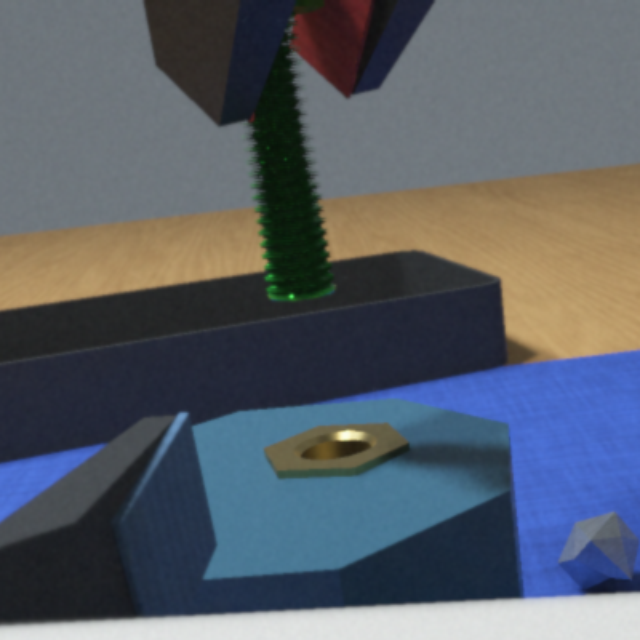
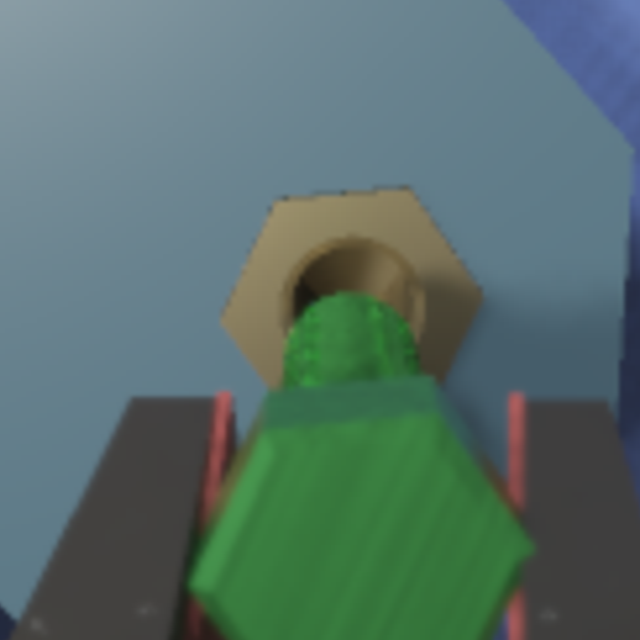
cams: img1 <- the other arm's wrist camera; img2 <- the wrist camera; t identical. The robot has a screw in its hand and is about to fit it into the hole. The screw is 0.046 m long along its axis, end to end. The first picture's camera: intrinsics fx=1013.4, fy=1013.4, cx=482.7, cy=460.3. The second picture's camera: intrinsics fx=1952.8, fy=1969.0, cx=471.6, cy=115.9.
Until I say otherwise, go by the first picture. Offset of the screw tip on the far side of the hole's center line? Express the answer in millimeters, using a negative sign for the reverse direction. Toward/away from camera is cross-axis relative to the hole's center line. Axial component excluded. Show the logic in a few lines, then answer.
The first picture: tip at (302, 294), hole at (335, 445)
The second picture: tip at (350, 355), hole at (352, 308)
Let g be the gap along the axis, d the offset away from the first picture's camera, and s the offset to the right in the first picture
s ≈ -1.4 mm
In the first picture it looks 22.1 mm out along the axis: 0.95 g + 0.31 d = 22.1
In the second picture it looks 3.4 mm out along the axis: 0.22 g - 0.75 d + 0.63 s = 3.4
Solving: g = 22.9 mm, d = 1.0 mm
So: 1.0
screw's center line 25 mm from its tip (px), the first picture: (273, 110)
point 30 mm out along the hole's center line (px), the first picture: (304, 244)
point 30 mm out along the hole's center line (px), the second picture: (359, 402)
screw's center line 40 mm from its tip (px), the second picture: (361, 537)
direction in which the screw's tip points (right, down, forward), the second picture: [-0.08, -0.12, 0.99]
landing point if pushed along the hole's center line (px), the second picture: (346, 290)
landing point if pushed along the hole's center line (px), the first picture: (326, 444)
